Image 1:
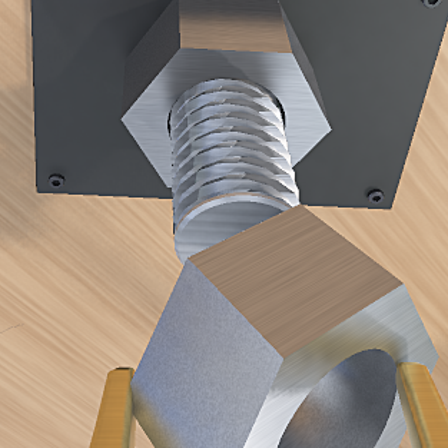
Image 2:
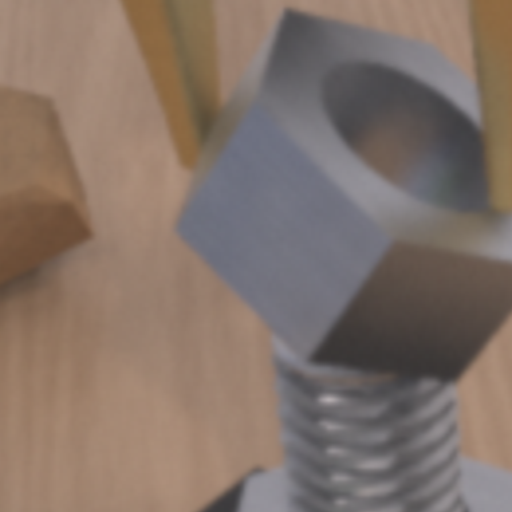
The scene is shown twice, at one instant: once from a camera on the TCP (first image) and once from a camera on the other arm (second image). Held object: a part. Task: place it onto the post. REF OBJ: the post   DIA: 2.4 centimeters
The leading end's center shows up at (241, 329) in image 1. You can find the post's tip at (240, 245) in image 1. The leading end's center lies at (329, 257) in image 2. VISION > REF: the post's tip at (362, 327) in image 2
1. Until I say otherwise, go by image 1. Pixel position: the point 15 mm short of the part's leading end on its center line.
(308, 401)

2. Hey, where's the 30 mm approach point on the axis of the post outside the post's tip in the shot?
(263, 437)

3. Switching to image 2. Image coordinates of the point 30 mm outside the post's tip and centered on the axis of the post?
(344, 105)

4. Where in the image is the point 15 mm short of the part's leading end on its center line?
(391, 168)

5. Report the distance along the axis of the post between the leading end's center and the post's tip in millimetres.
11.9 mm

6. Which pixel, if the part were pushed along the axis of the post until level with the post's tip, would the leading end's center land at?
(336, 342)

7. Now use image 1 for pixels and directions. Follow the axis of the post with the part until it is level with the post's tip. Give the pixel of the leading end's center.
(234, 263)

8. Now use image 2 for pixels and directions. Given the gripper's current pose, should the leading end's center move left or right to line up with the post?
right

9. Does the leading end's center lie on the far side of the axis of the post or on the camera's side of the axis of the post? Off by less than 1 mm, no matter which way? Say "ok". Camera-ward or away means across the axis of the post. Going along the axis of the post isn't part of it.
camera's side

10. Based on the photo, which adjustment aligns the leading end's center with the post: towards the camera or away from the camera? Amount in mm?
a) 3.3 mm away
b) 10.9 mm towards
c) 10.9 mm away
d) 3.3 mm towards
a

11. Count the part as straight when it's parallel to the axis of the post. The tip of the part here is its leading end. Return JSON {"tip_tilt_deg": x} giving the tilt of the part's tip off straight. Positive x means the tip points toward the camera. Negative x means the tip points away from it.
{"tip_tilt_deg": -12.3}

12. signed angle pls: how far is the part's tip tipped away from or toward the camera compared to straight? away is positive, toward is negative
+12.3°

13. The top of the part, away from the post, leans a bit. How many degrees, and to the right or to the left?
32.9° to the right

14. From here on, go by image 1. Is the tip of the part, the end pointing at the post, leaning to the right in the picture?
No

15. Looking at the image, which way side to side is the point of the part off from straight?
Left

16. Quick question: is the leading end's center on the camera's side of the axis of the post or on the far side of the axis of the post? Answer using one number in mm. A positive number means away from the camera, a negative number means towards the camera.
4.5
